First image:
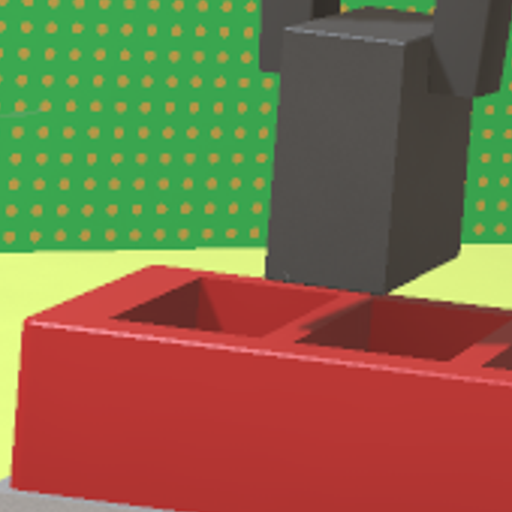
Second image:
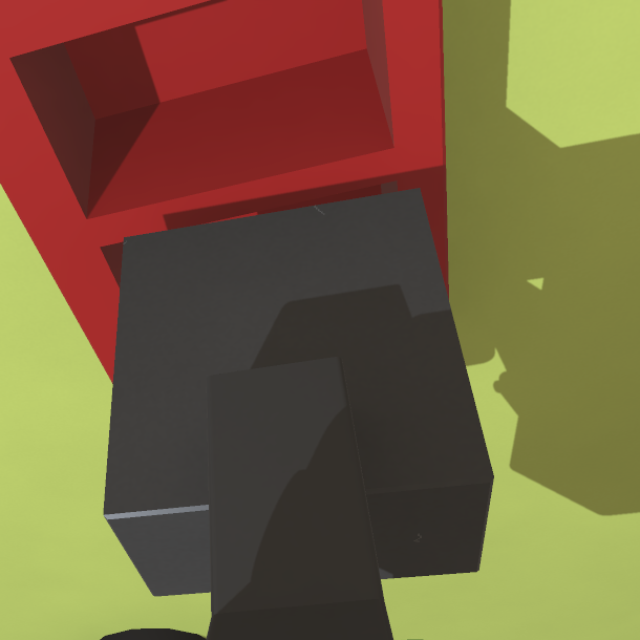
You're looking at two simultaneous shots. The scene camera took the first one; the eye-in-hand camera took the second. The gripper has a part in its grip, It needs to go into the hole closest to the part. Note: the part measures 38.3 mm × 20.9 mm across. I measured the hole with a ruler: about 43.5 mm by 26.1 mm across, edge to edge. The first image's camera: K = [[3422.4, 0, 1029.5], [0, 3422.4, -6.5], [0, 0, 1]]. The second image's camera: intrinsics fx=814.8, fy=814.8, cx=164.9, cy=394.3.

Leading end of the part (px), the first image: [364, 268]
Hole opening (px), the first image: [408, 329]
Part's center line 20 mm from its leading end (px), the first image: [374, 153]
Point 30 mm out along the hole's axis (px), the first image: [424, 155]
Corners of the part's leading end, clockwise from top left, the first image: [263, 280], [346, 242], [459, 257], [383, 296]
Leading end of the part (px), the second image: [276, 268]
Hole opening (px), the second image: [259, 277]
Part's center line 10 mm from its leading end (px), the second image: [281, 322]
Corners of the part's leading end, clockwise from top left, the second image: [123, 235], [419, 185], [417, 299], [160, 335]
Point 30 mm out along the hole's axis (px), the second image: [275, 437]
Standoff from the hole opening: 8.7 mm
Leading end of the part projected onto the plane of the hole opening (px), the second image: [271, 226]
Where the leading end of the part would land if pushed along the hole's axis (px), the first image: [360, 318]

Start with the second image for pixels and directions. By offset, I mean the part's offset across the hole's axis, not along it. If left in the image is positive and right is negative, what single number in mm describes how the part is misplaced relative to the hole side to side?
-2.6 mm

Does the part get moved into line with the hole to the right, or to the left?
left

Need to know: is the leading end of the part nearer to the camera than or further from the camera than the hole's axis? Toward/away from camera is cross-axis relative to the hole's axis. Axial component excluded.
Nearer

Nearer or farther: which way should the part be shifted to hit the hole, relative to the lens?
Farther

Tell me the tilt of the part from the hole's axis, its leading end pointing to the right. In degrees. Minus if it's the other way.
1

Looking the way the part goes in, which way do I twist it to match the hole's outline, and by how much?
Counterclockwise, 3°

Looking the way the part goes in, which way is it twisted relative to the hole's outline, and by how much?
Clockwise, 3°

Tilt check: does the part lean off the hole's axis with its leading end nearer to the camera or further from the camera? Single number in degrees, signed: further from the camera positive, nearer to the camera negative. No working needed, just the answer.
0

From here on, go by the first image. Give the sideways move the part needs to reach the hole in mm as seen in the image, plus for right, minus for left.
+8.3 mm

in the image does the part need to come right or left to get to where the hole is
right

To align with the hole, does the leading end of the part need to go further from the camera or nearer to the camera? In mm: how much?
6.2 mm nearer

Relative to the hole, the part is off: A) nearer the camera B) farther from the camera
B
